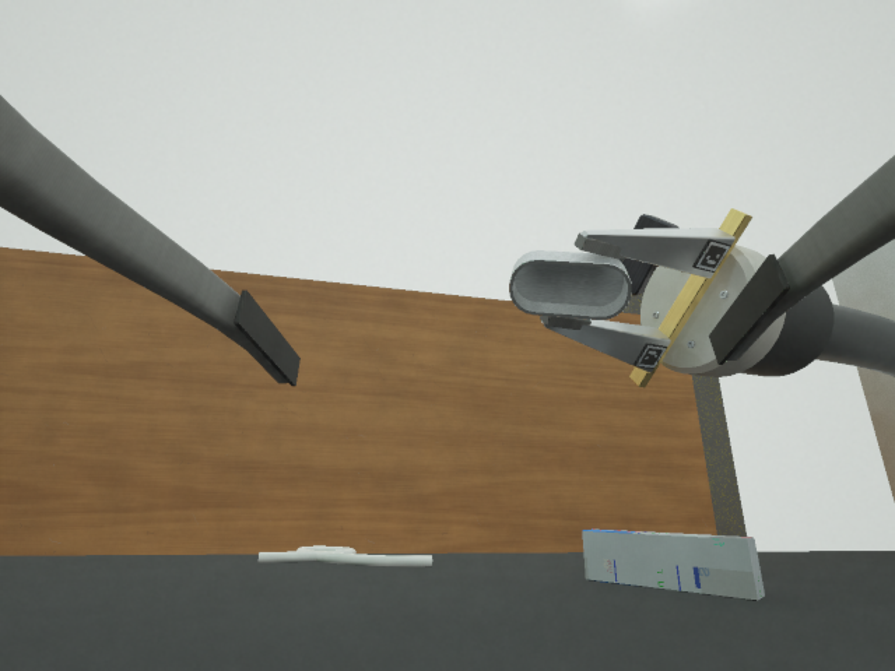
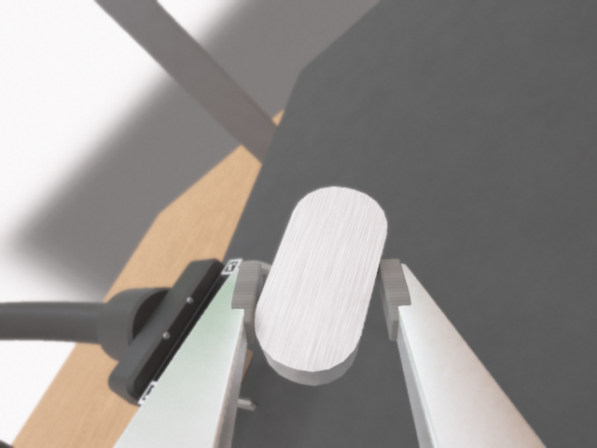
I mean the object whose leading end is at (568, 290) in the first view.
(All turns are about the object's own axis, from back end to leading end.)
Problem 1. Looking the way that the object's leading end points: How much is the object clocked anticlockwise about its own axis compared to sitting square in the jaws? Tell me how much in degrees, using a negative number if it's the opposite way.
-18.0
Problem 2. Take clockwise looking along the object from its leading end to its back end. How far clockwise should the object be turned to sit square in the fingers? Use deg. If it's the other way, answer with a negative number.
18.0
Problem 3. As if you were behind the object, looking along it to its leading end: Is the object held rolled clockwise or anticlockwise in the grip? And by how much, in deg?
Clockwise, 18.0°
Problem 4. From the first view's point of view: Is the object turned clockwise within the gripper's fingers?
No
